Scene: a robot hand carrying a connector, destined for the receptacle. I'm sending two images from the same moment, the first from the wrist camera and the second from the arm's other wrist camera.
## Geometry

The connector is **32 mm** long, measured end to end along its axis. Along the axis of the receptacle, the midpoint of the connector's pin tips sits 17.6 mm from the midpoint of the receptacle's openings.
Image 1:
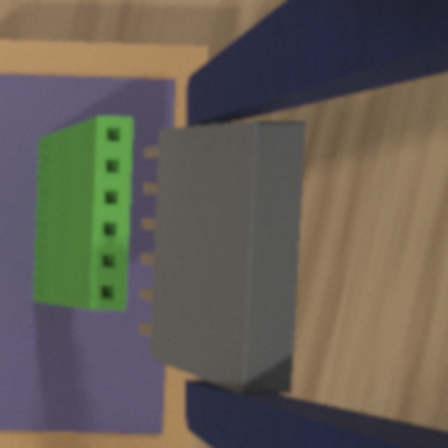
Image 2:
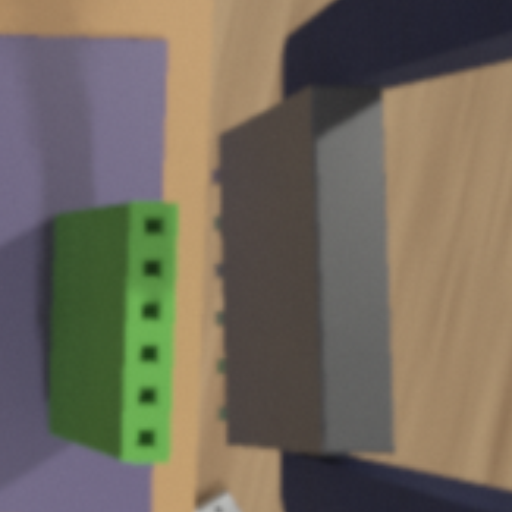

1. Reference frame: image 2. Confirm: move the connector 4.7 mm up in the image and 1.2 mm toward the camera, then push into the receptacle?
Not yet. That move goes the wrong way. Tilt the connector's rear end 4 degrees down in the image and 4 degrees away from the camera, pivoting on its leading end. Shift the connector 4.7 mm down in the image and 1.2 mm toward the camera. Then slide it straight in.
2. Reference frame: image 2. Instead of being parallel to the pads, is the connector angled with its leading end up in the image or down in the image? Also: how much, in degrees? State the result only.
Down, 5 degrees
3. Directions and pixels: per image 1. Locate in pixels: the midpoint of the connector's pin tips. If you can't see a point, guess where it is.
[146, 240]
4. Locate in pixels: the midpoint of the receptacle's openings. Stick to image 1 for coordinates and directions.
[111, 213]
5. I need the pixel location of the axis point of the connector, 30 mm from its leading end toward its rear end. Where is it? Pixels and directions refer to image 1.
[264, 257]
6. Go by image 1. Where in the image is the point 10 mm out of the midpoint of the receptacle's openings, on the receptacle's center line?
[136, 210]
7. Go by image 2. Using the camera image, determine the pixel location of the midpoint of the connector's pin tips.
[222, 295]
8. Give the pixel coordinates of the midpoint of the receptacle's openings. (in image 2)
[150, 332]
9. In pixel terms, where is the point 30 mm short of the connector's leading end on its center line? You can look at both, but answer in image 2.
[342, 270]
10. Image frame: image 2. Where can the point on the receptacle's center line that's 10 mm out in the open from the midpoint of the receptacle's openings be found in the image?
[181, 335]
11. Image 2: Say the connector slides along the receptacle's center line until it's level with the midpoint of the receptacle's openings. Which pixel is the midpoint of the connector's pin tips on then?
[162, 293]
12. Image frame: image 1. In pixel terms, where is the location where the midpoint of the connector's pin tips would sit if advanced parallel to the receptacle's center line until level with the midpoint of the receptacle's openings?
[102, 242]
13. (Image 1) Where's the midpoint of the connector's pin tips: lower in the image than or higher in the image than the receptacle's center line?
Lower
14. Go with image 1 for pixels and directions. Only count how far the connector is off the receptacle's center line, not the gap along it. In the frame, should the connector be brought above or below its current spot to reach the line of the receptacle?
Above
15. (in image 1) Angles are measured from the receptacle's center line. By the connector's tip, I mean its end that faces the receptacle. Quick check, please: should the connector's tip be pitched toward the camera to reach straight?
No
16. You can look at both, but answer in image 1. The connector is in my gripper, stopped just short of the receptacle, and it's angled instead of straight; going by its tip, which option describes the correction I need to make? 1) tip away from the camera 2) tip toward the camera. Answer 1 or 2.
1
